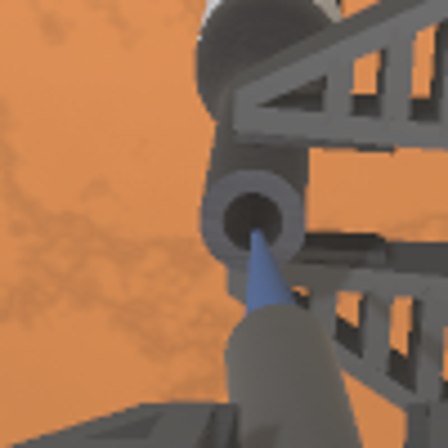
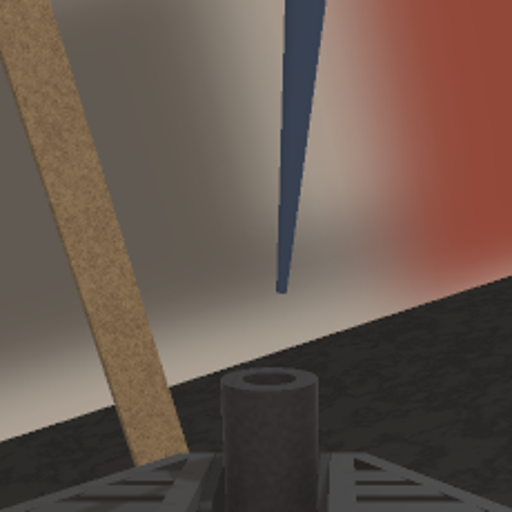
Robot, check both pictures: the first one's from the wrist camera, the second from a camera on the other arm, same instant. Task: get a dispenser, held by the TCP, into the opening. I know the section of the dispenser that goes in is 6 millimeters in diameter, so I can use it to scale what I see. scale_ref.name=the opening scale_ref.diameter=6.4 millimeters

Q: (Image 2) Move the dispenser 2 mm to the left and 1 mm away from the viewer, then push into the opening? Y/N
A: No. Tilt the dispenser's rear end 6° to the left and 4° away from the viewer, pivoting on its leading end. Then make that move, and push it straight in.
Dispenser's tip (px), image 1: [257, 236]
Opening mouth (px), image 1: [252, 222]
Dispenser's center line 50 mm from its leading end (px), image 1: [280, 361]
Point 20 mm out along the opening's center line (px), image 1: [246, 281]
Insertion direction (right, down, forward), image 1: [-0.06, -0.43, 0.90]
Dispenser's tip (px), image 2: [281, 292]
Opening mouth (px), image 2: [269, 378]
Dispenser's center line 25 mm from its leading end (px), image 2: [301, 53]
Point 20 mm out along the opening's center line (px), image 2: [265, 202]
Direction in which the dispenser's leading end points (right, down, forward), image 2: [-0.10, 0.91, 0.41]
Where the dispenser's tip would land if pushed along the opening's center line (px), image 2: [283, 380]
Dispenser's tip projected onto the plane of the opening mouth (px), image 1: [260, 207]
